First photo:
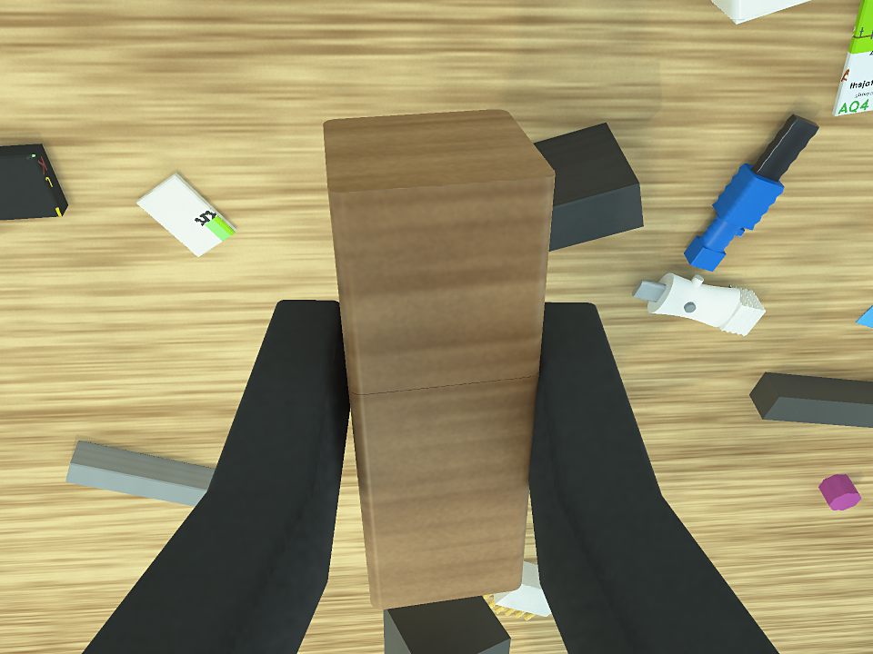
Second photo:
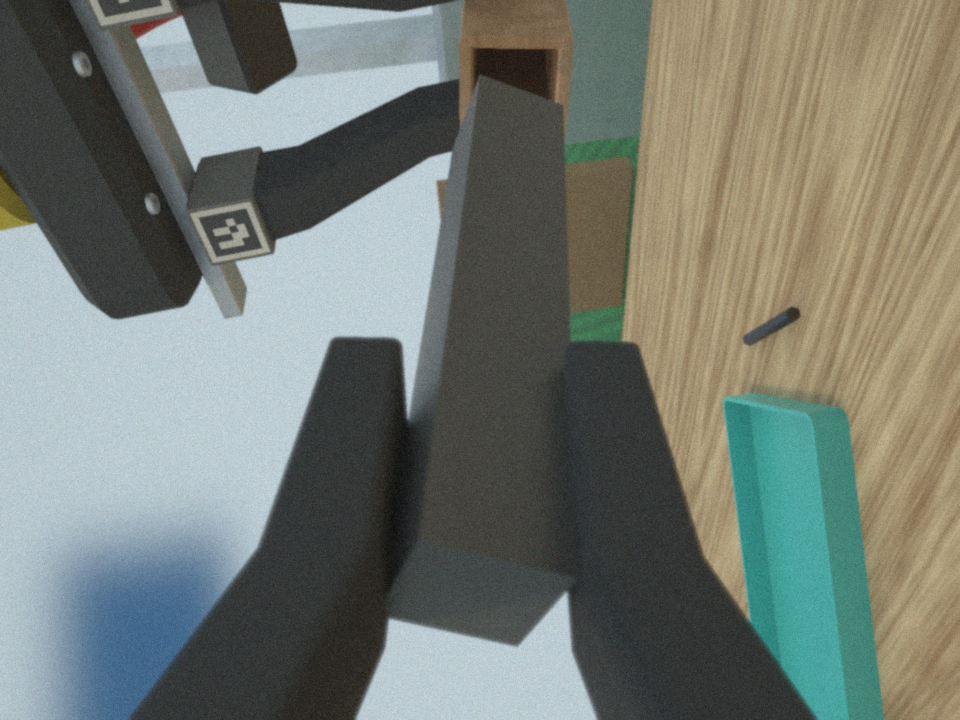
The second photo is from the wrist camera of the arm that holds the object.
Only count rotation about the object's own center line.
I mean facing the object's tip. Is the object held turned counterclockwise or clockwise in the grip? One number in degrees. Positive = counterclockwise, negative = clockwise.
19

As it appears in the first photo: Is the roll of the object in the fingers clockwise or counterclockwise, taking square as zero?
Counterclockwise
